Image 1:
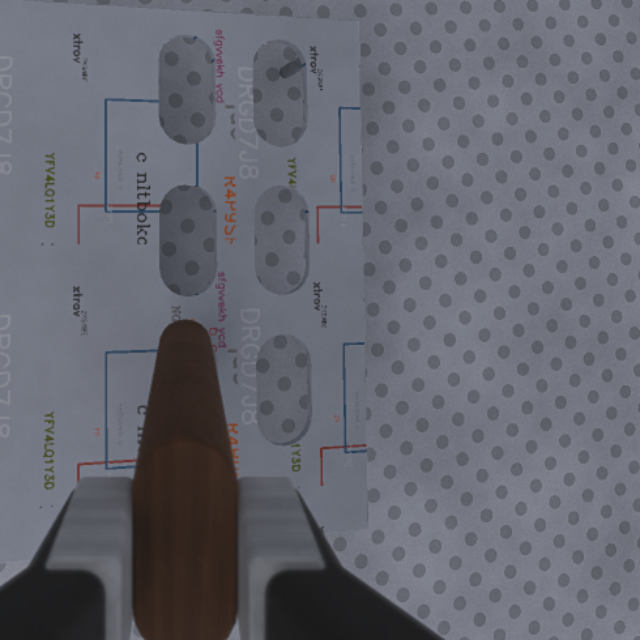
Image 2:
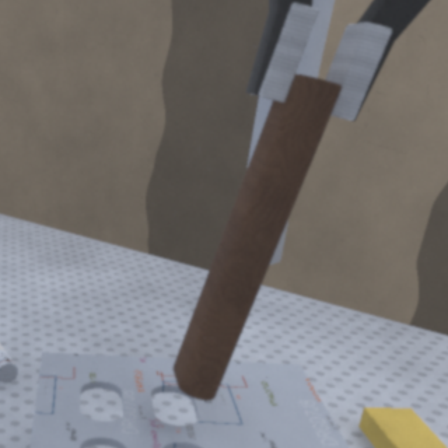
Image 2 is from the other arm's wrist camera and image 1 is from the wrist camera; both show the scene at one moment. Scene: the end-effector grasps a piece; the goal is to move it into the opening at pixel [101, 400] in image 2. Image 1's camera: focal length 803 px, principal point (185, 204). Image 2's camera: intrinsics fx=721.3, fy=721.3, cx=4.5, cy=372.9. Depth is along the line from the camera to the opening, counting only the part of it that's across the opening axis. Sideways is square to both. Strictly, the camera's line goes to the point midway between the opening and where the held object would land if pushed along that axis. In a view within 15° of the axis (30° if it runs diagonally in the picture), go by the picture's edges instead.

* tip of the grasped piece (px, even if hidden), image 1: (185, 374)
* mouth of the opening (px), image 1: (284, 389)
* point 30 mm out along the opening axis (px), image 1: (320, 407)
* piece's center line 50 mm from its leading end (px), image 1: (185, 419)
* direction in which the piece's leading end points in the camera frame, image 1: [0.00, 0.00, 1.00]
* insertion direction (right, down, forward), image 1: [-0.22, 0.06, 0.97]
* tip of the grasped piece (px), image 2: (192, 383)
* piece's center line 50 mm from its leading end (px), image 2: (237, 269)
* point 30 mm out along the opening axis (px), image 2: (106, 337)
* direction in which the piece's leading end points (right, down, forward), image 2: [-0.24, 0.88, 0.41]
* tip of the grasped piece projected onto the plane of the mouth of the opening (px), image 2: (188, 415)
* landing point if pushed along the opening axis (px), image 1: (174, 366)

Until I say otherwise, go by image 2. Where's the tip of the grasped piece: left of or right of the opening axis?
right

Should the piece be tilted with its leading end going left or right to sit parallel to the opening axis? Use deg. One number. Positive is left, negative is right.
-12

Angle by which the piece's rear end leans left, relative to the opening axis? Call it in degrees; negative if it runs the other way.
-12

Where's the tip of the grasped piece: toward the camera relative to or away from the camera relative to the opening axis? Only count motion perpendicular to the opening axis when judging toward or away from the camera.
toward

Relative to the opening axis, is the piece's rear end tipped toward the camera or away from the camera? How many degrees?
away, 5°

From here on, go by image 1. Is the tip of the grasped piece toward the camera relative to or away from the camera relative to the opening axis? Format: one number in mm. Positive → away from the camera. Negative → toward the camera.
-36

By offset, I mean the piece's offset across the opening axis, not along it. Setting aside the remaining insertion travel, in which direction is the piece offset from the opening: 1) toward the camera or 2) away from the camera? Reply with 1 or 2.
1
